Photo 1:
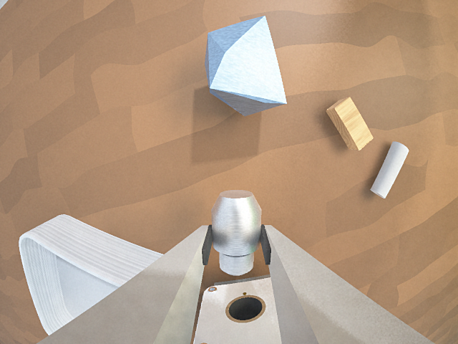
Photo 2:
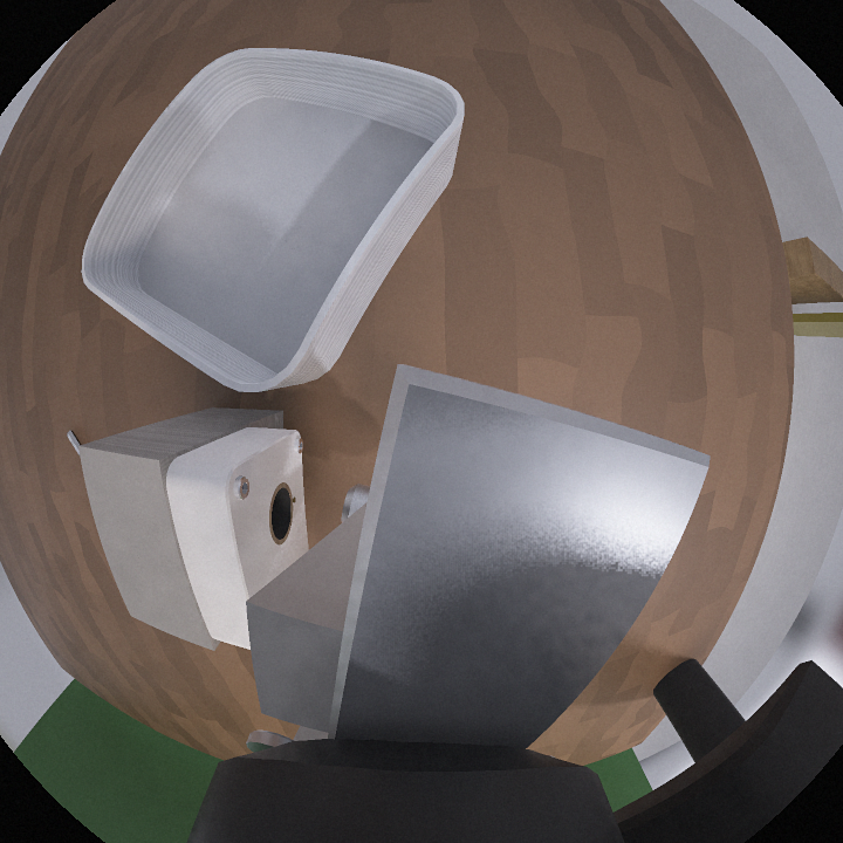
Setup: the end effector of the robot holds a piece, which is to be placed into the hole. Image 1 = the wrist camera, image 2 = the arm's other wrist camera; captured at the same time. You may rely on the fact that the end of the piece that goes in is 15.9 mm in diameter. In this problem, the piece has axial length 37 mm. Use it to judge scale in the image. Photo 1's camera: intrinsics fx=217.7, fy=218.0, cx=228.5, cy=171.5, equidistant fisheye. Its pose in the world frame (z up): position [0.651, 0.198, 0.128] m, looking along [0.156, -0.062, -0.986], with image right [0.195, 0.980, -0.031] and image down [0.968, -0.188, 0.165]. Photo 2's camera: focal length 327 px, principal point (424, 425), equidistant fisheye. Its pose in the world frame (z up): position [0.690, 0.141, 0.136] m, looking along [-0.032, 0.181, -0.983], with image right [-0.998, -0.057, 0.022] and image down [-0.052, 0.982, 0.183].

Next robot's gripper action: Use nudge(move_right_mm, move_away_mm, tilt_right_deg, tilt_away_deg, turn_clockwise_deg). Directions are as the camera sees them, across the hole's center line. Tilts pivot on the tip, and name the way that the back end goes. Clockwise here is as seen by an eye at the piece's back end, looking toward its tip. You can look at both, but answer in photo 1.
nudge(-0.2, -8.9, -10, 1, 0)
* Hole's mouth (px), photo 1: (245, 308)
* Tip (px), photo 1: (236, 268)
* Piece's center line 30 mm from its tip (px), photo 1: (236, 210)
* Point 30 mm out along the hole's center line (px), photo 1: (233, 259)
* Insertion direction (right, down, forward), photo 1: [0.20, 0.97, 0.16]
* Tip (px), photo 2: (345, 505)
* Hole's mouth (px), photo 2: (281, 513)
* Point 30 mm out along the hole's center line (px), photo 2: (376, 523)
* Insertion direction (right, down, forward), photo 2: [-1.00, -0.05, -0.03]
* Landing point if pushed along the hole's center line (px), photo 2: (291, 499)
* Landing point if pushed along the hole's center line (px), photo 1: (243, 296)

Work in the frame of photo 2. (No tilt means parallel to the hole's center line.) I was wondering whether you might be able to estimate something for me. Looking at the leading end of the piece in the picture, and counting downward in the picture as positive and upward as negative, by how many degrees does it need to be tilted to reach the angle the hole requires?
+9°

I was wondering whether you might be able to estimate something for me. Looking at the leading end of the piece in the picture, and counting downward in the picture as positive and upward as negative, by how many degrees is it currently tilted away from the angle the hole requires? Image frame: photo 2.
-9°
